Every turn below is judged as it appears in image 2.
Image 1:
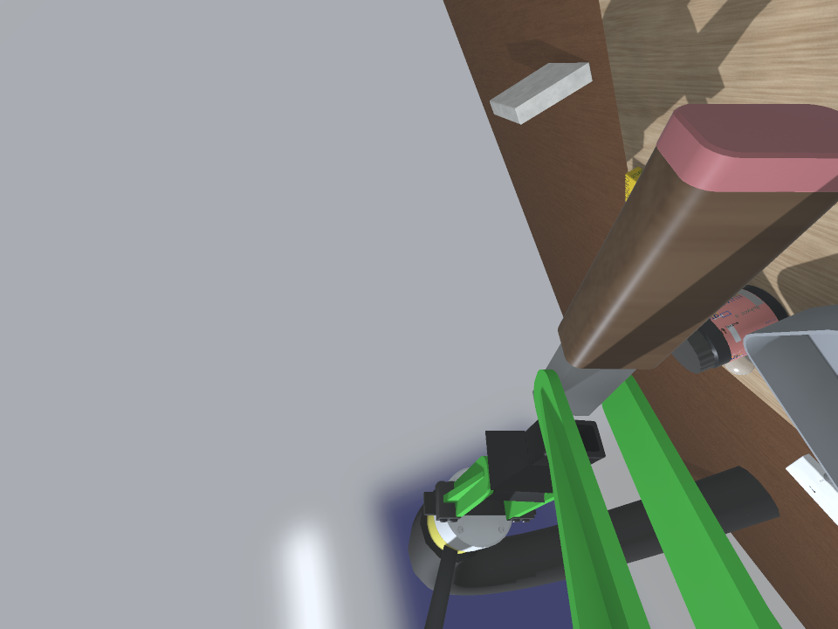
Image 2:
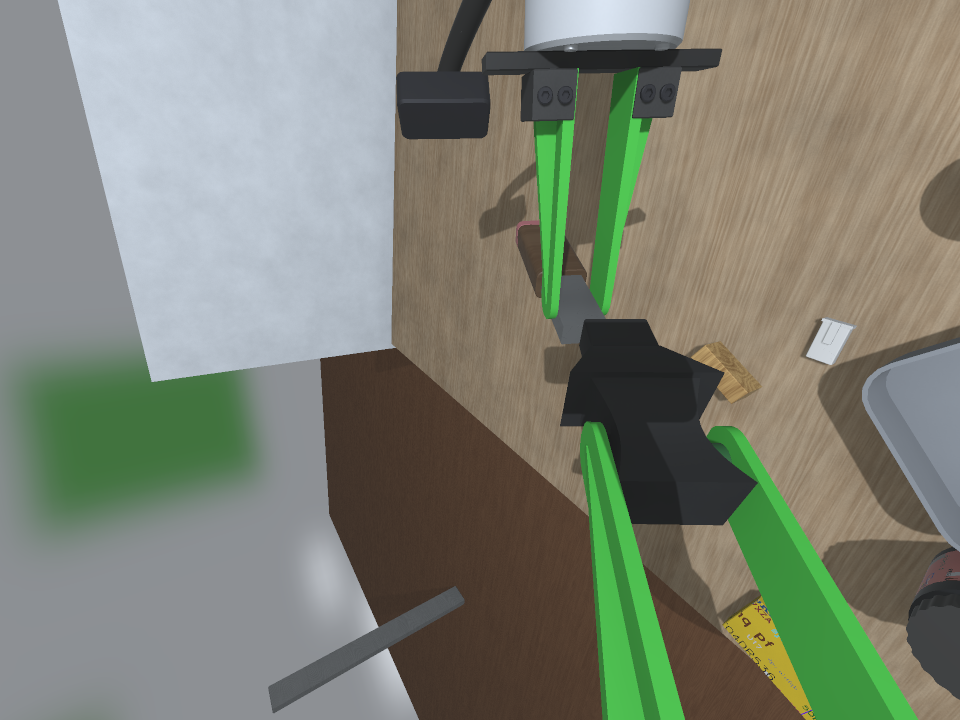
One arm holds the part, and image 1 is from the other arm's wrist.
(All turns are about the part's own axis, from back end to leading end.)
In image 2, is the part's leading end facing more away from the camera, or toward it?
away

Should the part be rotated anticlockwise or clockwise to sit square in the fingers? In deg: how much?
clockwise, 2°
